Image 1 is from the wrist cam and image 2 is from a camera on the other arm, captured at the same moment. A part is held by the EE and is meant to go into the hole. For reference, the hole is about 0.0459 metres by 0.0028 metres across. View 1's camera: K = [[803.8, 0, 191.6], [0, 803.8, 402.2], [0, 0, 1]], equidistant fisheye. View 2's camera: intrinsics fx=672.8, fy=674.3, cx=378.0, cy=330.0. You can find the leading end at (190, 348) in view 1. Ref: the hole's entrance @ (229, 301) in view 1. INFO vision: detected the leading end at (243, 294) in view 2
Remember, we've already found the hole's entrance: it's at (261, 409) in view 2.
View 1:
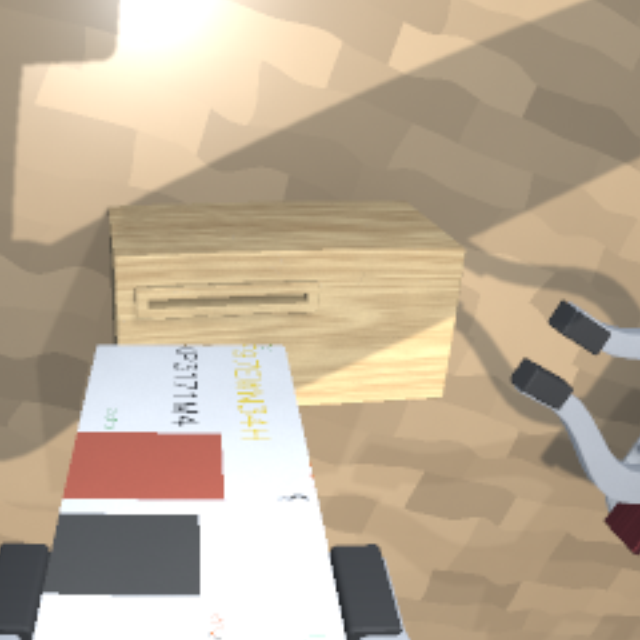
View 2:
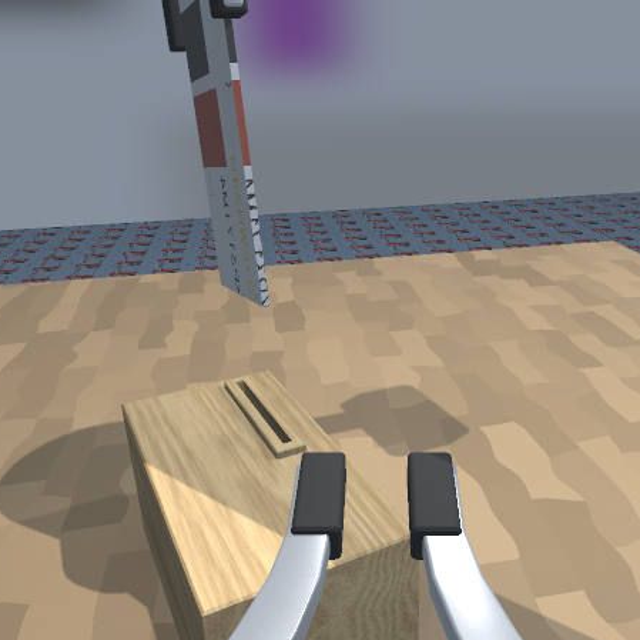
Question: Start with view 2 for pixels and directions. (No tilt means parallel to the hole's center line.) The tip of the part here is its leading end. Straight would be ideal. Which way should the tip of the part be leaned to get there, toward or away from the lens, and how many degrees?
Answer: Away from the lens, 6.8°

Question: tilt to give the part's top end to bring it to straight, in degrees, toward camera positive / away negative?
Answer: +6.8°

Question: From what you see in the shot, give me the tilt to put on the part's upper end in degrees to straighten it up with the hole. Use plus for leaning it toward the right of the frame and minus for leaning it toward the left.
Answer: 2.3°

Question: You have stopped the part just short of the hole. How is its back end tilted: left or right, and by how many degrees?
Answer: Left, 2.3°

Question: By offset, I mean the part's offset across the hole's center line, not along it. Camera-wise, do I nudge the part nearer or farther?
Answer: nearer

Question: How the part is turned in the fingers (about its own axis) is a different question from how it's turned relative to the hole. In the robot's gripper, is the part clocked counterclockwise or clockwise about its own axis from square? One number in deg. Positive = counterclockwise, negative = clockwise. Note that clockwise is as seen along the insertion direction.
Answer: 0.0
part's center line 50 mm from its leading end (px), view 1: (190, 468)
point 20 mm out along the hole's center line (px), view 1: (241, 331)
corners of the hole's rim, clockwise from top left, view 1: (147, 300), (308, 293), (307, 302), (147, 309)
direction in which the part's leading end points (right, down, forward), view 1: [0.00, -0.51, 0.86]
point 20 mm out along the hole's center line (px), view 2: (255, 350)
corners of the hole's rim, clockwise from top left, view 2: (235, 382), (243, 380), (292, 441), (283, 443)
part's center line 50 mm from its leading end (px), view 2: (219, 129)
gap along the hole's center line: 33.0 mm
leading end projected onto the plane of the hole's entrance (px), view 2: (252, 388)
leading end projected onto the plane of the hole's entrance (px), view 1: (176, 296)
